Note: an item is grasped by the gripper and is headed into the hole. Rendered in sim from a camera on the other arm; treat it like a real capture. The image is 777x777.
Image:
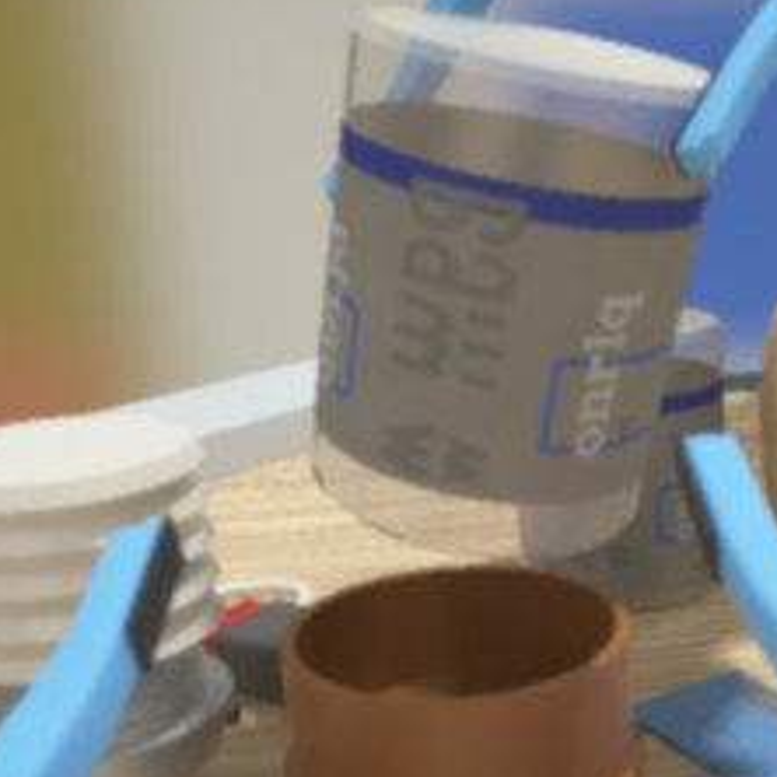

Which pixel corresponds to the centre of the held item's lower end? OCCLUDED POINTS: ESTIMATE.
(473, 485)
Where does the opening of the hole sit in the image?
(456, 625)
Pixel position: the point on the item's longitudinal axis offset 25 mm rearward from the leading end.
(496, 345)
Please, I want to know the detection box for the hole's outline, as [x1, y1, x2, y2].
[293, 568, 616, 698]
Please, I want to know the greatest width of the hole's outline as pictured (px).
323 px
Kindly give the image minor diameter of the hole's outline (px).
128 px
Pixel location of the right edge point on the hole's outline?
(615, 614)
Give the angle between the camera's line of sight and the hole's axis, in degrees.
67 degrees
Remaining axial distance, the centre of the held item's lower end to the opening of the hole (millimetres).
27.1 mm
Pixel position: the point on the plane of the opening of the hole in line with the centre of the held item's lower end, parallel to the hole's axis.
(482, 631)
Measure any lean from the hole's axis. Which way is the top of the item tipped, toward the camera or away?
toward
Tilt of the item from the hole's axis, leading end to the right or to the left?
Left
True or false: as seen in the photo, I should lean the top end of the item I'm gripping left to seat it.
True
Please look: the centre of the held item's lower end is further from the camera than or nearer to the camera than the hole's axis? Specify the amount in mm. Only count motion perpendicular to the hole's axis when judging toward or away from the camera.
Nearer, 3.4 mm
